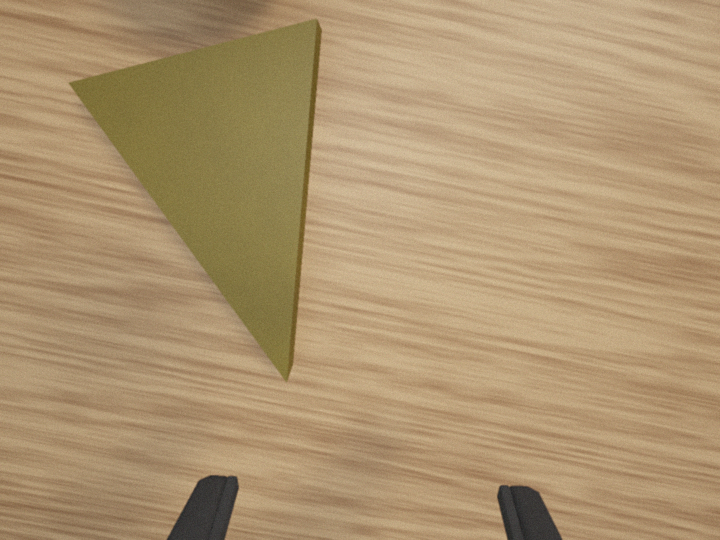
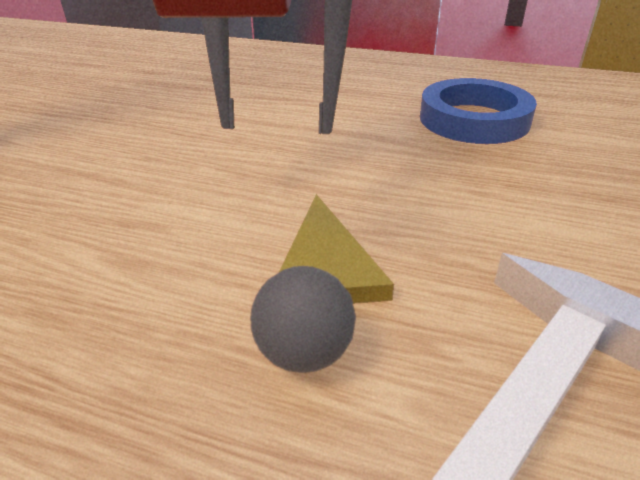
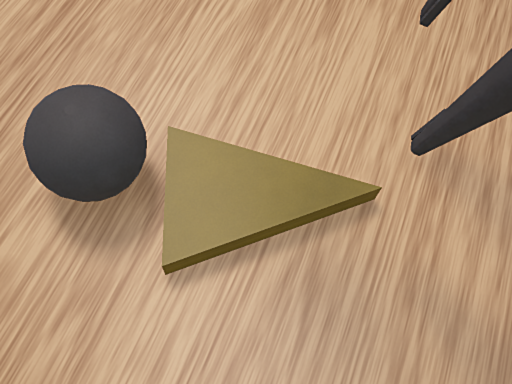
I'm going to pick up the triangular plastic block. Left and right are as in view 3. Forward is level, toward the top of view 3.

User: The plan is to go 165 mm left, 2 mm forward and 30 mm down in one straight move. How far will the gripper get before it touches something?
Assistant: About 124 mm
